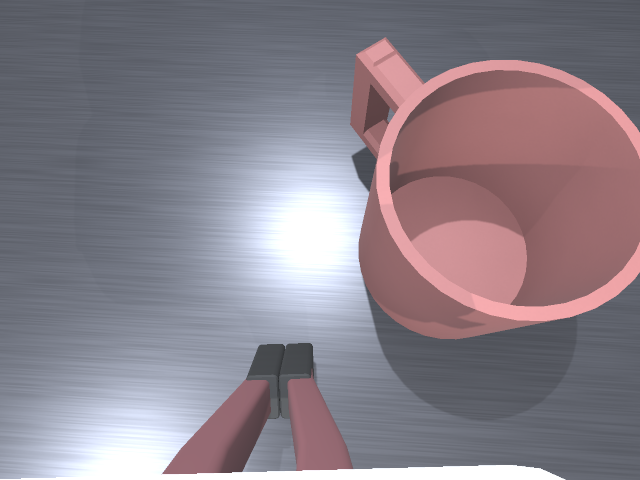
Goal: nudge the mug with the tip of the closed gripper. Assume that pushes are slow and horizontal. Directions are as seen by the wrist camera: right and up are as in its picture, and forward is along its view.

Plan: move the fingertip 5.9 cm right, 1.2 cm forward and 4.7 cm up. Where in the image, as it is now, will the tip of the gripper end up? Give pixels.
[434, 239]

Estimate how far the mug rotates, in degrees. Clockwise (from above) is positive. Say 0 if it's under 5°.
0

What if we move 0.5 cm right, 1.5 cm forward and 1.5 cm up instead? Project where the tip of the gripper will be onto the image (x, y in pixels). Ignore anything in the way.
[301, 316]
